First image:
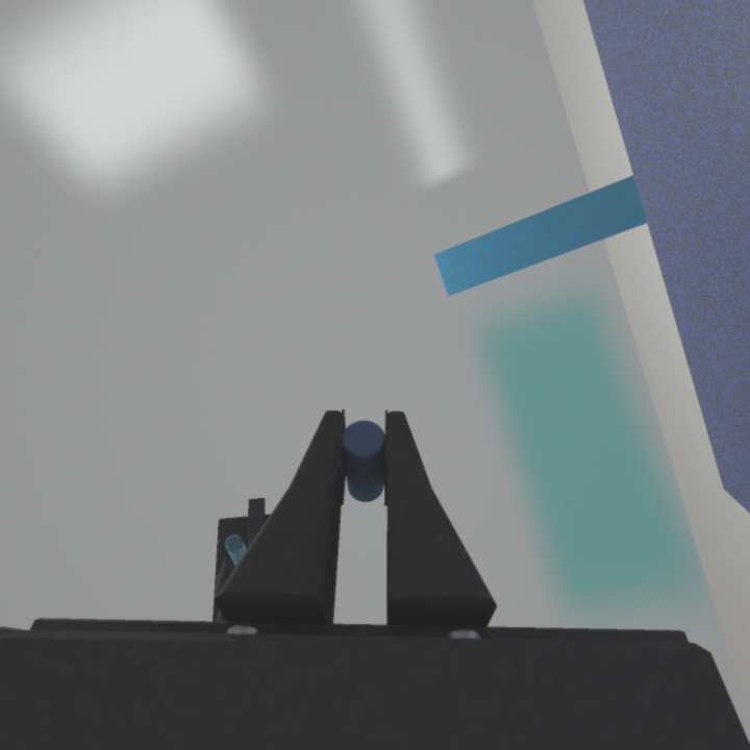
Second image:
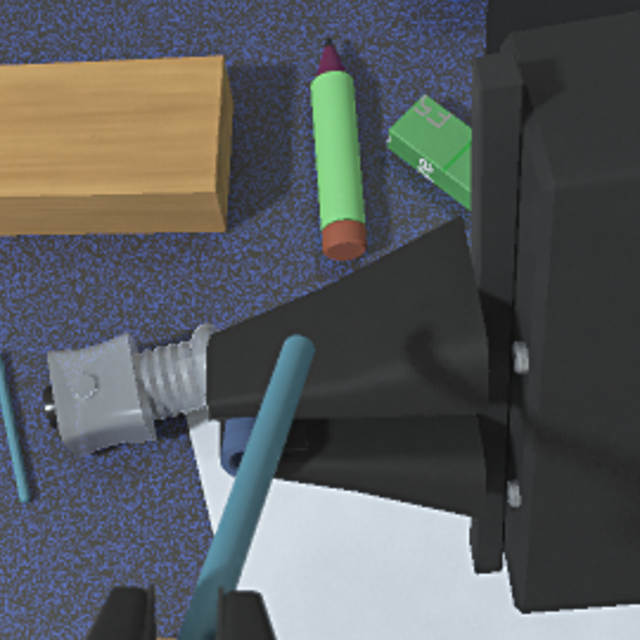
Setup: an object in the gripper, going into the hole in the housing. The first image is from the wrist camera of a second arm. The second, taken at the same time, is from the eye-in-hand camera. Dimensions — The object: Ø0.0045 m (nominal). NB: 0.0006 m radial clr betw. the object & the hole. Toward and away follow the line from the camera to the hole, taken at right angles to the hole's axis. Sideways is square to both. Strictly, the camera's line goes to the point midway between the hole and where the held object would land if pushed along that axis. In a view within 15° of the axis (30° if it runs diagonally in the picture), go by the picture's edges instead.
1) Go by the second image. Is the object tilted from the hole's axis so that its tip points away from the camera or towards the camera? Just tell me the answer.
Away
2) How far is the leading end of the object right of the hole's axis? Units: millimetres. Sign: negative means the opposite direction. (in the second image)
5.9
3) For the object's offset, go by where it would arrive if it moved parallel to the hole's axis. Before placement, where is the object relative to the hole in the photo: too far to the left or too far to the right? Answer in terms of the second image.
It's too far to the right.
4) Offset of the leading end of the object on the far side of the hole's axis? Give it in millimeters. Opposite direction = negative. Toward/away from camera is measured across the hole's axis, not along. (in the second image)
-35.9
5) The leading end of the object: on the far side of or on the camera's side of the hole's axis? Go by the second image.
Camera's side
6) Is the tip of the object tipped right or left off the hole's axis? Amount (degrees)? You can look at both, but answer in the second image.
Right, 8°
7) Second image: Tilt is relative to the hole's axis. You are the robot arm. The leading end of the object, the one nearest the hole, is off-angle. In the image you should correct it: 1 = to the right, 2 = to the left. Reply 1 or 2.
2
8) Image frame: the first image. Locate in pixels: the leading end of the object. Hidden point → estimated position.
[233, 542]
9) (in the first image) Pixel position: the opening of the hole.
[365, 484]
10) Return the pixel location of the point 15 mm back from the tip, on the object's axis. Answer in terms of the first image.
[239, 554]
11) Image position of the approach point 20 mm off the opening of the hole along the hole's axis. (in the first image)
[367, 514]
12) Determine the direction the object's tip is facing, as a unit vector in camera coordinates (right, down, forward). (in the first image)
[0.14, -0.52, -0.84]
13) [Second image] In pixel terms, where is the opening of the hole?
[248, 463]
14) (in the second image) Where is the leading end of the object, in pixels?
[300, 346]
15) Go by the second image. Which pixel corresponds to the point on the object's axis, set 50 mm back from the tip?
[208, 609]
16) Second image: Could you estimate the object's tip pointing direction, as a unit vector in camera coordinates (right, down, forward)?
[0.27, -0.70, 0.66]
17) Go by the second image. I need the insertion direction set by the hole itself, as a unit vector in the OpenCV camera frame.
[0.13, -0.80, 0.58]
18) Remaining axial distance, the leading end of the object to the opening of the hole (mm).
6.5 mm
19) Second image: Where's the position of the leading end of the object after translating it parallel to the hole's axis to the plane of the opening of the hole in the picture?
[303, 314]
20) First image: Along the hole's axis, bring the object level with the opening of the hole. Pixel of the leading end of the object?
[227, 533]
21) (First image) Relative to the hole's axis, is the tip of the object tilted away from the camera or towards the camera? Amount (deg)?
Towards, 10°
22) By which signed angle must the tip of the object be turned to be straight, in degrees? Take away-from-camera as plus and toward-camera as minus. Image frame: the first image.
+10°
